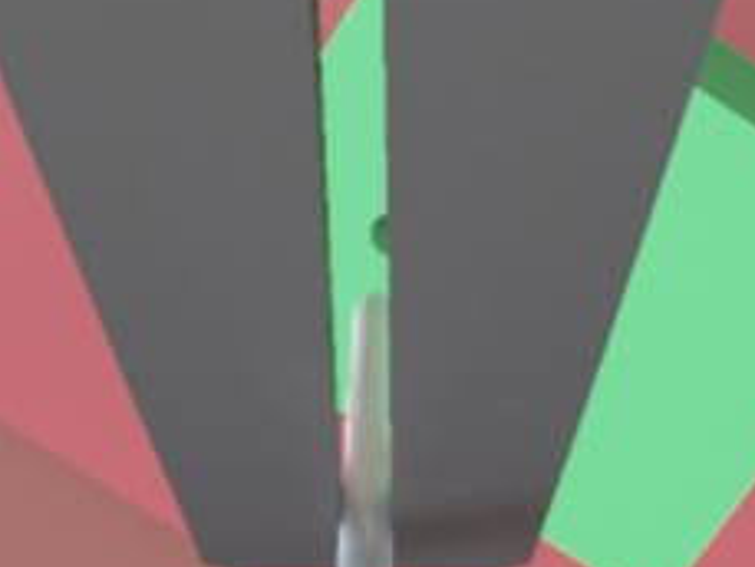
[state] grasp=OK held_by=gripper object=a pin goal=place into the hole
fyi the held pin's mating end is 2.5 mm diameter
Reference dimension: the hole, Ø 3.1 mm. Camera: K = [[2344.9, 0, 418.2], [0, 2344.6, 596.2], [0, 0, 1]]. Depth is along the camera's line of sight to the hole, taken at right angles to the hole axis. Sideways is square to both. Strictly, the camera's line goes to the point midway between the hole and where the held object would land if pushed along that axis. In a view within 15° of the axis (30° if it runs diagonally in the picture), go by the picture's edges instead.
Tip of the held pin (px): [376, 292]
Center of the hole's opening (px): [393, 235]
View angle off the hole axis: 17°
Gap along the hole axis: 12 mm
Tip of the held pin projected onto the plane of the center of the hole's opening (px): [398, 241]
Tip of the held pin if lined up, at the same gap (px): [371, 286]

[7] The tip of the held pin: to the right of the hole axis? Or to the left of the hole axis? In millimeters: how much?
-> 0 mm

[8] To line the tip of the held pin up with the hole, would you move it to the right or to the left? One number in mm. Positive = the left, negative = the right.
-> 0

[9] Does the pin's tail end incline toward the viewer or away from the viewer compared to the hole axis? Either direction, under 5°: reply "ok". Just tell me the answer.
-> ok

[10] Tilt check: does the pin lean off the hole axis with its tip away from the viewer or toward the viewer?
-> Toward
